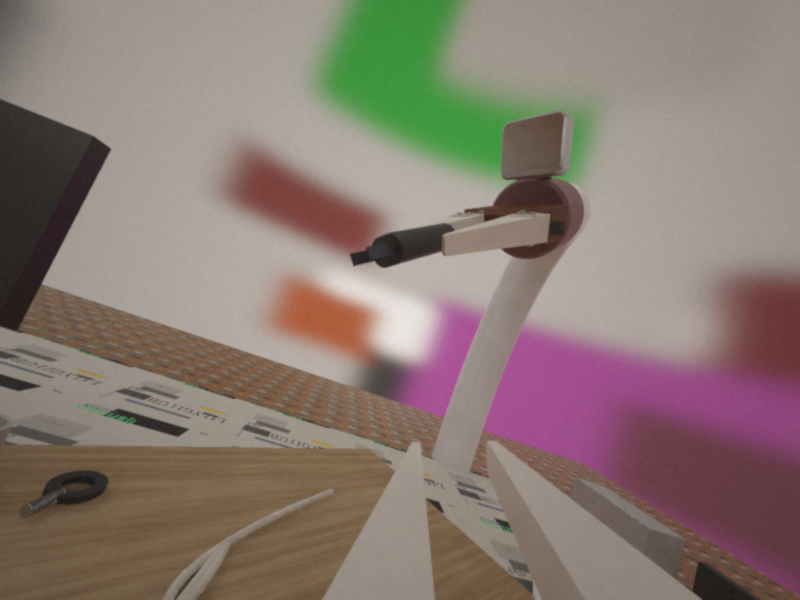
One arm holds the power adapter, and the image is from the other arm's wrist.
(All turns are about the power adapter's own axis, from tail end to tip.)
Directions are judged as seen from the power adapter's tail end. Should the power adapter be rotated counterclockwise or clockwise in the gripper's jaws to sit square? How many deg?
Counterclockwise, 18.4 degrees

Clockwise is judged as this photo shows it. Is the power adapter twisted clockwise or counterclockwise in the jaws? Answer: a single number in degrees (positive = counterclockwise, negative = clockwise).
+18.4

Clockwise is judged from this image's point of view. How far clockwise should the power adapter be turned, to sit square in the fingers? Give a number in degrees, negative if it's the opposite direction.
+18.4
